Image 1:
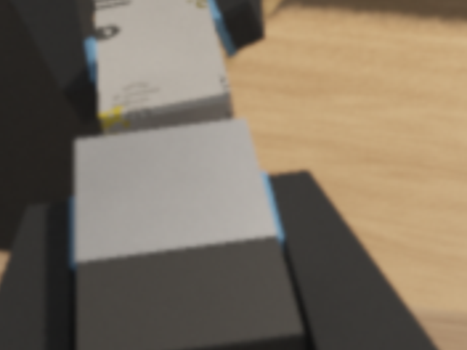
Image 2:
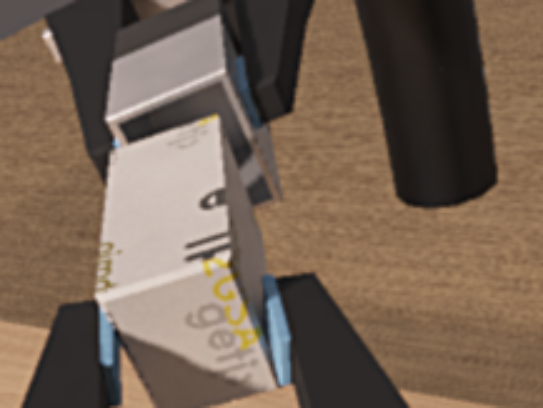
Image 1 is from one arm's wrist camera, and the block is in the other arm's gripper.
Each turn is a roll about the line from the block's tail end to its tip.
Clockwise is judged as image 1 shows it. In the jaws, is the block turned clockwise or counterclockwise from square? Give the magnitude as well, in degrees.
clockwise, 14 degrees
